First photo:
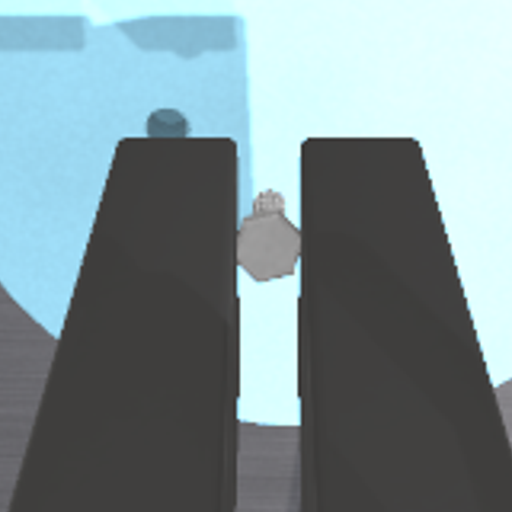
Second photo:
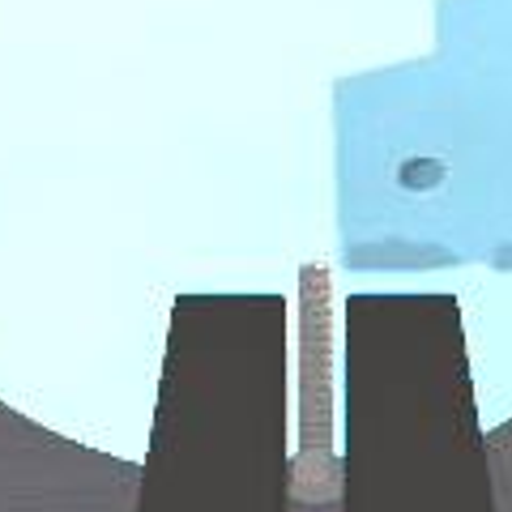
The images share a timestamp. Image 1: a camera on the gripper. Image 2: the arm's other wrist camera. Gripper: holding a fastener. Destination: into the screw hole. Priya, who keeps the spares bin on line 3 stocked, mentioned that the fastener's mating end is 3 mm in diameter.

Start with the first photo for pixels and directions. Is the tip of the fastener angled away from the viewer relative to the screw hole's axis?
yes

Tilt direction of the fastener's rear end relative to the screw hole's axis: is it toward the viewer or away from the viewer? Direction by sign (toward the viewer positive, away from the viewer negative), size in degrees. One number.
18

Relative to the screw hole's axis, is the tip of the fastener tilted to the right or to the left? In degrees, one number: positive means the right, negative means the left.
2

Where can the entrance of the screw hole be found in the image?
(166, 129)

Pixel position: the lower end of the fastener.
(269, 205)

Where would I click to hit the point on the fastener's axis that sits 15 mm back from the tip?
(268, 234)

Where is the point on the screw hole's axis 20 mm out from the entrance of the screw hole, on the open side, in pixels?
(149, 223)

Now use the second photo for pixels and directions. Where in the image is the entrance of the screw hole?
(422, 177)

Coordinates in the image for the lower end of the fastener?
(314, 269)

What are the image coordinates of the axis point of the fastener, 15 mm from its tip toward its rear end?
(316, 421)

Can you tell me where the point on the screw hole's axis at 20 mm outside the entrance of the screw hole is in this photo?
(431, 321)

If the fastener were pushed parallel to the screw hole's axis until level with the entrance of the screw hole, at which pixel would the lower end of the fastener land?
(314, 168)

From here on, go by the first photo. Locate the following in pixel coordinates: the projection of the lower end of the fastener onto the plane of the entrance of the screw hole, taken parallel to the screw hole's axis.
(269, 139)

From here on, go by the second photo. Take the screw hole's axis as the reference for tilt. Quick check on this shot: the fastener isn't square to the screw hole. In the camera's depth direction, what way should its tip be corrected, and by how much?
Away from the camera, 18°
